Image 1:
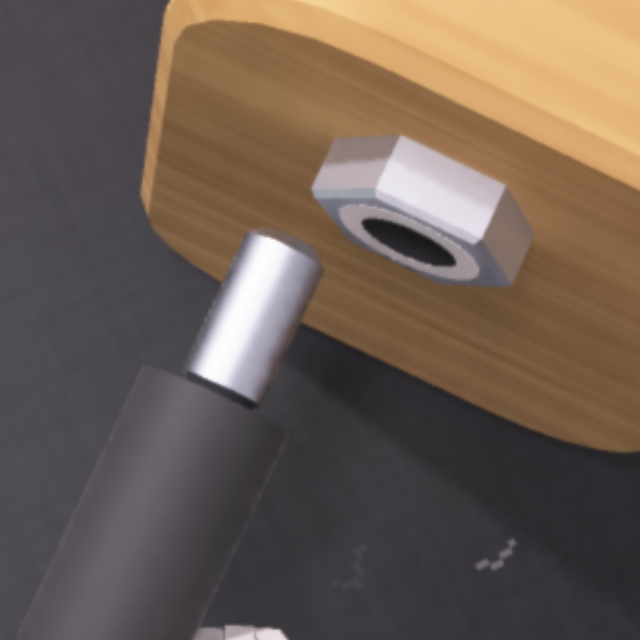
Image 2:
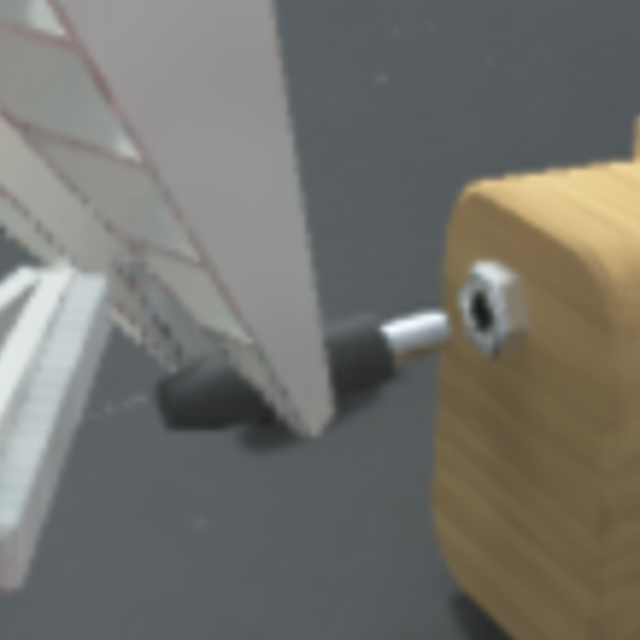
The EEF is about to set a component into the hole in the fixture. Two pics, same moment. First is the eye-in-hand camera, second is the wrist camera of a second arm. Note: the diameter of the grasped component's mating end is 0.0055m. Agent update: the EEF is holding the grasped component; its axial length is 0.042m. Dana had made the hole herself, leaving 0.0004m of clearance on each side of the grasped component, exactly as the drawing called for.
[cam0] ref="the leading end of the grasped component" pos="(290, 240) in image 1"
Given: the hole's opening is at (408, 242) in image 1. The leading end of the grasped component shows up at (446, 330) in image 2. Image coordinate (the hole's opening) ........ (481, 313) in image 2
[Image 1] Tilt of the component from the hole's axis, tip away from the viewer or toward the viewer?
toward
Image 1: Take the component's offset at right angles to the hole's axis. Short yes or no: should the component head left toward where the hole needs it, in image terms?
No
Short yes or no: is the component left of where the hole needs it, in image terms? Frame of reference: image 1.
Yes
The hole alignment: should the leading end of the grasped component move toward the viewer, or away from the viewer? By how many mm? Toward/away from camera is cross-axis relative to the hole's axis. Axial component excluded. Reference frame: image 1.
5 mm toward
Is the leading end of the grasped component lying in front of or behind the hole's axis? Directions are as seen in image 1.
behind
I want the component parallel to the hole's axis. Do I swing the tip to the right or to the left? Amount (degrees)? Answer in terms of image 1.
0°
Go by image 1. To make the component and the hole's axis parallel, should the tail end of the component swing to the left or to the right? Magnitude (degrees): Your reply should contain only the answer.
0°
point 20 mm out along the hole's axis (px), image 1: (269, 541)
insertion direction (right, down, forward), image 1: [0.42, -0.90, 0.05]
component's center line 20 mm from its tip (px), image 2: (317, 364)
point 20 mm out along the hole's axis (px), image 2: (350, 335)
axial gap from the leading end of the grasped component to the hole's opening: 2 mm
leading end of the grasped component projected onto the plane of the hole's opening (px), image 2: (456, 328)
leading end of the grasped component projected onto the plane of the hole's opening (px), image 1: (301, 216)
